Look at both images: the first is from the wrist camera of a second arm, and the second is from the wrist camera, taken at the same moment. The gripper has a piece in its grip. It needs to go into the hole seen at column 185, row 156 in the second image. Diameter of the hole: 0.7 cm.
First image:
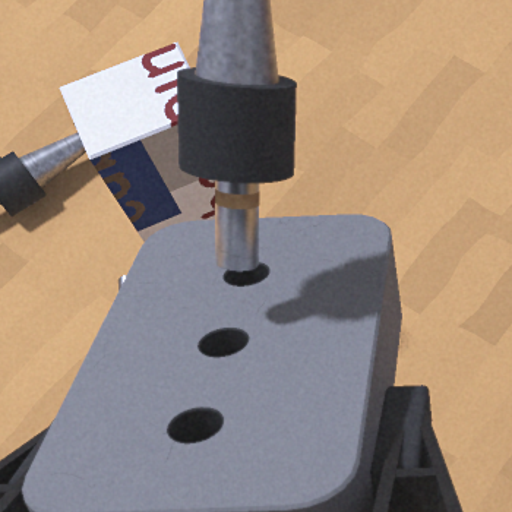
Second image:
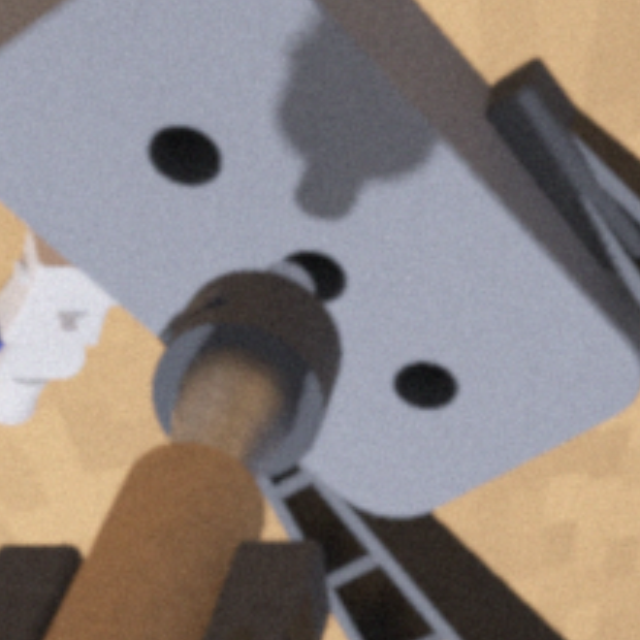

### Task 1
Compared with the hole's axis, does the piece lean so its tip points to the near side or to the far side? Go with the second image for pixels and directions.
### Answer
Far side
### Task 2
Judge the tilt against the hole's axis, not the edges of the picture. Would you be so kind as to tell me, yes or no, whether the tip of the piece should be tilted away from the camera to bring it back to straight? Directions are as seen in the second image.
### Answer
No
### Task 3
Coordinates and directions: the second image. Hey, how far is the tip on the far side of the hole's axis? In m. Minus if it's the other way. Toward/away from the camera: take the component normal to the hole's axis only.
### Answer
0.0054
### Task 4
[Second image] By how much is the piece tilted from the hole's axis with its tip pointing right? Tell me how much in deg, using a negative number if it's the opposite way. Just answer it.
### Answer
6
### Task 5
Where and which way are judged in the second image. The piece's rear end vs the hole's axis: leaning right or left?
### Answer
Left
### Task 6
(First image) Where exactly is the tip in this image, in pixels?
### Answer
[237, 264]
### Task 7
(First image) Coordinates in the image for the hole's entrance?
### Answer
[246, 273]
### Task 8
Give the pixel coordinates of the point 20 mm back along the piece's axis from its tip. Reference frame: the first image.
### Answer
[237, 125]
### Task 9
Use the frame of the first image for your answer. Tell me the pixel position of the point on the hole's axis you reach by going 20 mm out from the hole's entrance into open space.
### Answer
[218, 159]
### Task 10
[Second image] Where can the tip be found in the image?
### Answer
[285, 289]
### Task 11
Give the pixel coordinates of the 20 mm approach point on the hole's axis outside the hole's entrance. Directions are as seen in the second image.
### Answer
[153, 285]
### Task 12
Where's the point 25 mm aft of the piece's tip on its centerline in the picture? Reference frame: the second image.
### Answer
[240, 396]
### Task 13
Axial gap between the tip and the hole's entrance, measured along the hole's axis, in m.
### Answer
0.0096 m
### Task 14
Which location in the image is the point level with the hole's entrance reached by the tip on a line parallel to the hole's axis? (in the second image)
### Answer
[296, 228]
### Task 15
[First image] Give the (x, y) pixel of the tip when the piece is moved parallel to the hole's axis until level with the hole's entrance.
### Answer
[250, 319]
